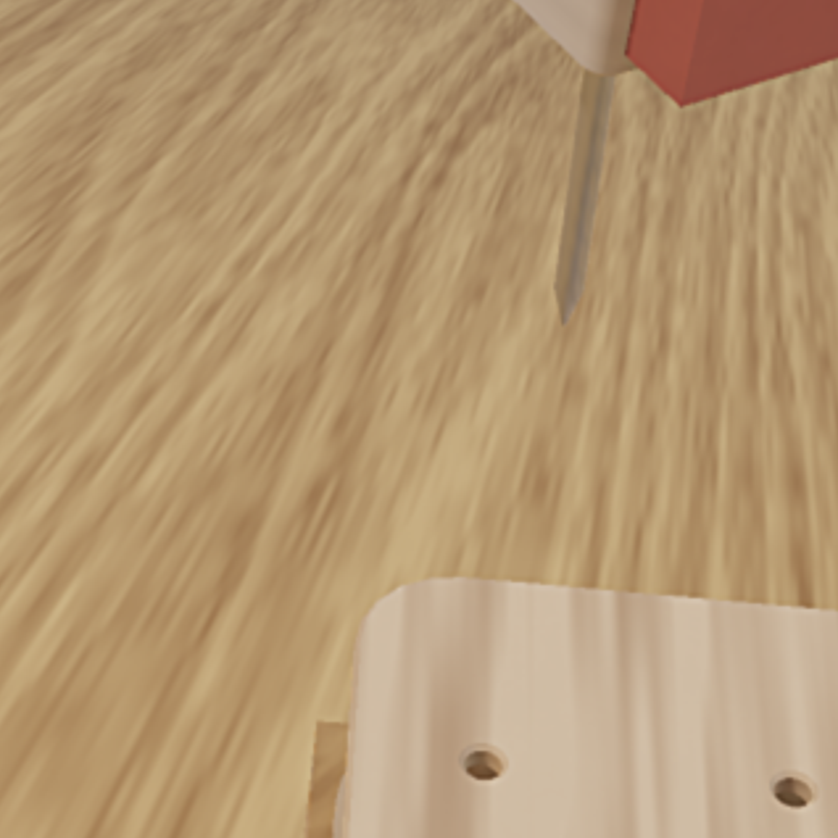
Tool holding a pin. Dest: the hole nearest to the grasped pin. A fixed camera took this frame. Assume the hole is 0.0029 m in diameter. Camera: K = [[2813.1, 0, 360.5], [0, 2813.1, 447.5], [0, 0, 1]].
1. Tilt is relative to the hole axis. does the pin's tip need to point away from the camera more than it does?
yes
